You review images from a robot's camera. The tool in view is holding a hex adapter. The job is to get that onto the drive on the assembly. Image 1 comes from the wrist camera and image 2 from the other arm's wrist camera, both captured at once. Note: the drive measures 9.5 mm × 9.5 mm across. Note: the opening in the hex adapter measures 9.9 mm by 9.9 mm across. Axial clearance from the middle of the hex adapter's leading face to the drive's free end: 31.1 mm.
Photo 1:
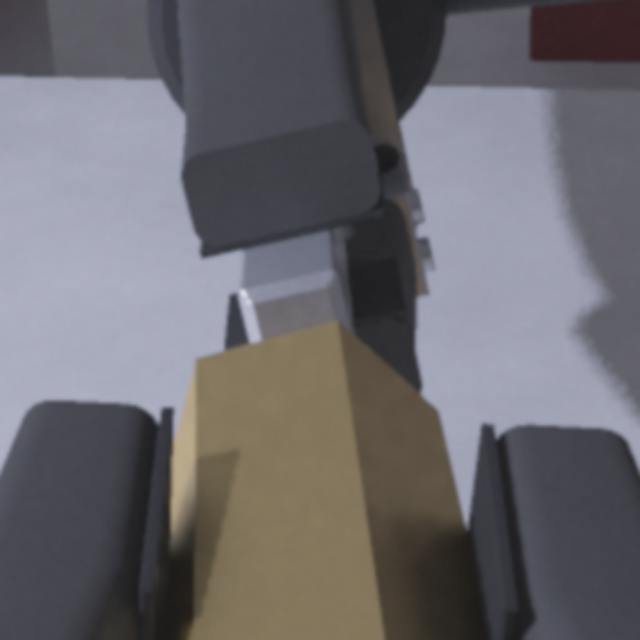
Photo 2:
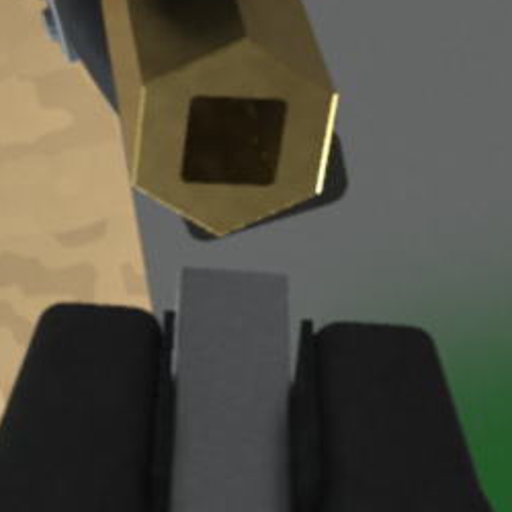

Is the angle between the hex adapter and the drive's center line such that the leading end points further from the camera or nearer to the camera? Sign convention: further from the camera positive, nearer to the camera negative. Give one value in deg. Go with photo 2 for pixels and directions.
1
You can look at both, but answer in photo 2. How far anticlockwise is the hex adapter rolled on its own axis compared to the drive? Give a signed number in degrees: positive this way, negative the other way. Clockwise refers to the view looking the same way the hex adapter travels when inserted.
3
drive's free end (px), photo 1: [298, 331]
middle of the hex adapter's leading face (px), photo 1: [299, 445]
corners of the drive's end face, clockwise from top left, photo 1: [247, 300], [330, 282], [348, 361], [266, 379]
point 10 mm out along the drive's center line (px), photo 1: [298, 363]
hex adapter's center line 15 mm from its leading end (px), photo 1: [308, 541]
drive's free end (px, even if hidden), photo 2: [230, 309]
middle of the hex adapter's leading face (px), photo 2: [233, 141]
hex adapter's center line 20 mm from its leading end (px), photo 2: [210, 53]
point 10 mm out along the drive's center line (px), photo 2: [231, 250]
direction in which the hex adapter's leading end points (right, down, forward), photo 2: [0.07, 0.61, -0.79]
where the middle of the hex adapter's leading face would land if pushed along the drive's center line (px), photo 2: [229, 310]
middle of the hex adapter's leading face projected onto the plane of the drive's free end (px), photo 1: [297, 331]
